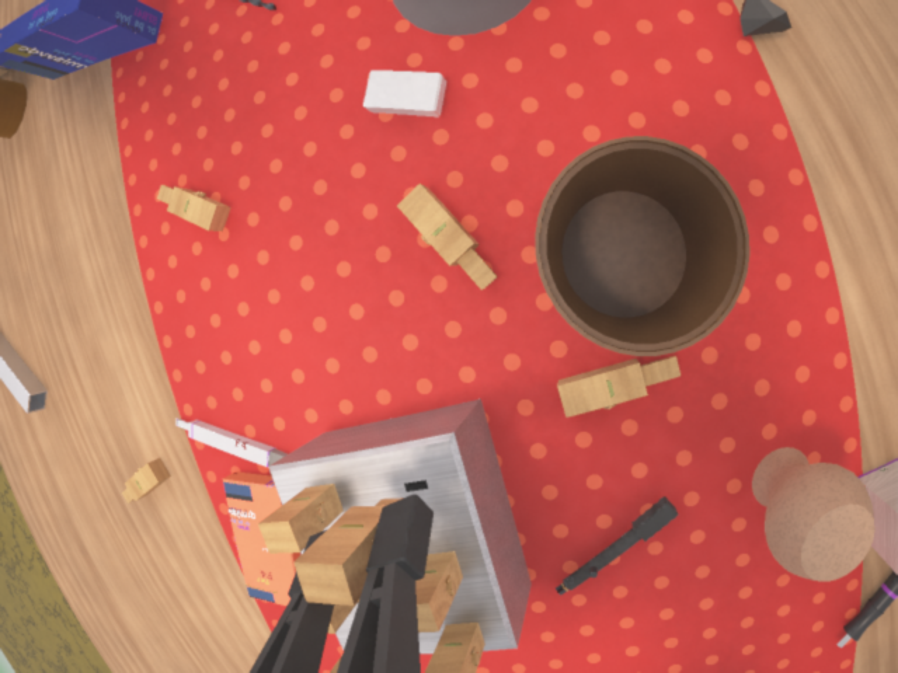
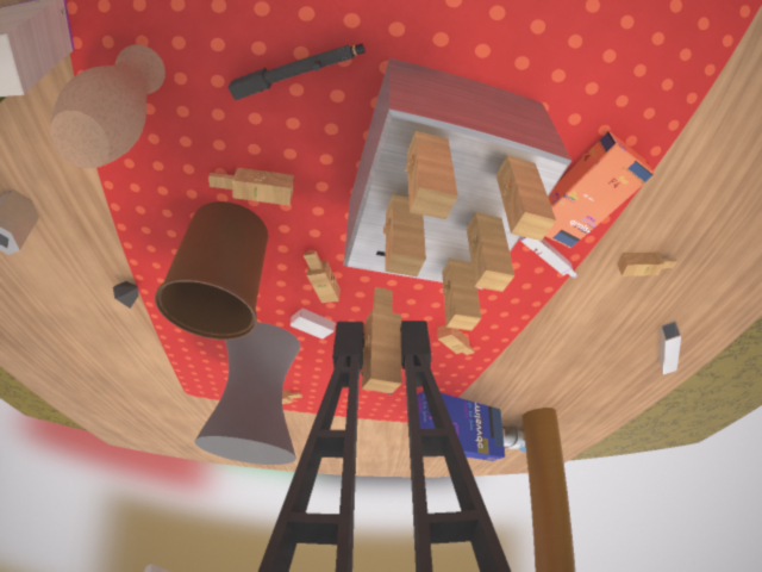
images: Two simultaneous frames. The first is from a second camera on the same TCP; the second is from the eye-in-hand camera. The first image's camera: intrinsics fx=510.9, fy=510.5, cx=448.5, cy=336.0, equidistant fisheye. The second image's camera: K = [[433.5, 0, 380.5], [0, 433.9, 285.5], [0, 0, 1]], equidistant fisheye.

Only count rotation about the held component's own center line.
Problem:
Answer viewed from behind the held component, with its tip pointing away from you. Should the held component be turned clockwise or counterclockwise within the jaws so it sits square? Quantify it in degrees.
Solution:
20.0° counterclockwise
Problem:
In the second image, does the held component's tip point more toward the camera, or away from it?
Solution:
away
